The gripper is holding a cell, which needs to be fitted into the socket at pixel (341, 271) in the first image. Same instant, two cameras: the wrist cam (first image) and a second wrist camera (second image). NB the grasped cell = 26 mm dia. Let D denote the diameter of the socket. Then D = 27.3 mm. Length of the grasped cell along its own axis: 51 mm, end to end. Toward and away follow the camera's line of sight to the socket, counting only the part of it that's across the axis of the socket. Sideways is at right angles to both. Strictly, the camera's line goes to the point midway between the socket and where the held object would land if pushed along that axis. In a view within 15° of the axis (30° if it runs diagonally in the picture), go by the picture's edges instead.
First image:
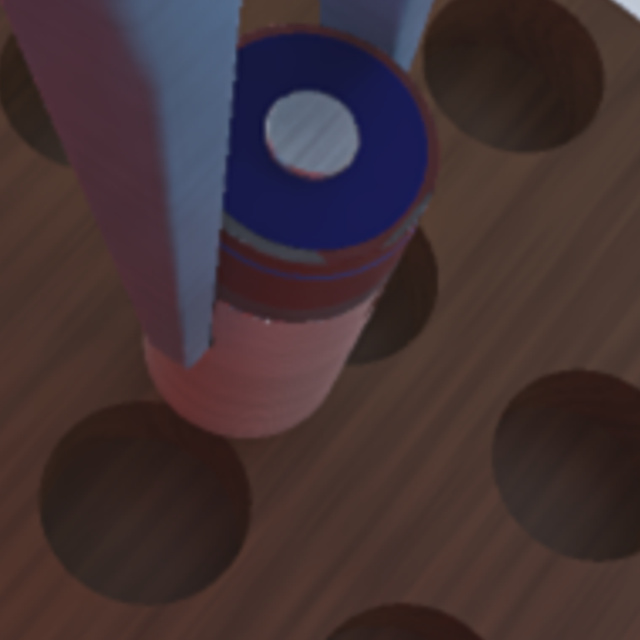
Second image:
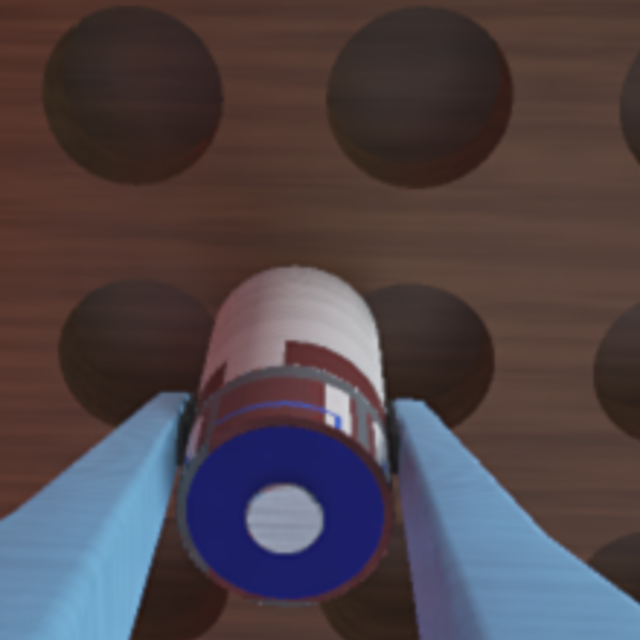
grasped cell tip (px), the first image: x=241, y=345
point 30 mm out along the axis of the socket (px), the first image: x=394, y=154
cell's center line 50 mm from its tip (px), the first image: x=310, y=139
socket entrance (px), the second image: x=407, y=363
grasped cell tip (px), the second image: x=294, y=343
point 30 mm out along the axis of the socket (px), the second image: x=422, y=457
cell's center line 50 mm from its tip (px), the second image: x=284, y=515
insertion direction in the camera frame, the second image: [0.07, -0.33, 0.94]
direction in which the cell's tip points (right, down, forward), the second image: [0.07, -0.33, 0.94]
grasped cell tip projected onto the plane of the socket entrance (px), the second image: x=295, y=340
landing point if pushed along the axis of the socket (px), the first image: x=240, y=348
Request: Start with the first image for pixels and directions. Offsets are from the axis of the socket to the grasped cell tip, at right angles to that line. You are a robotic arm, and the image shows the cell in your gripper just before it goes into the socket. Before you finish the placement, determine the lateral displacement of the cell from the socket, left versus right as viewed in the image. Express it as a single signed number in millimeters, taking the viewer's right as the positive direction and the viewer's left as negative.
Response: -8.7 mm
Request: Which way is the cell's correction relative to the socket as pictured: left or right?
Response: Right
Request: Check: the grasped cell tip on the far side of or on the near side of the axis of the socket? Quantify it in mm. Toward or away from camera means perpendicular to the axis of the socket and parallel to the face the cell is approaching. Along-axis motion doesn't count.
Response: near side, 16.0 mm
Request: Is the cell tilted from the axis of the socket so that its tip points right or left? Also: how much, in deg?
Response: 0°
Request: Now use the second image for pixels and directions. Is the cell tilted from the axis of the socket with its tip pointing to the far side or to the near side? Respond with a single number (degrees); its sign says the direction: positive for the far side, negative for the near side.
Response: 0
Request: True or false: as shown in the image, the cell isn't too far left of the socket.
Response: False
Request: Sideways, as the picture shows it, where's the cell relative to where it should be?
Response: Too far left
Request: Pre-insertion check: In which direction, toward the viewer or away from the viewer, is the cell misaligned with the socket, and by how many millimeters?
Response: Toward the viewer, 4.8 mm
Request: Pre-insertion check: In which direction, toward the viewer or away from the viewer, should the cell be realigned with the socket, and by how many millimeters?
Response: Away from the viewer, 4.8 mm
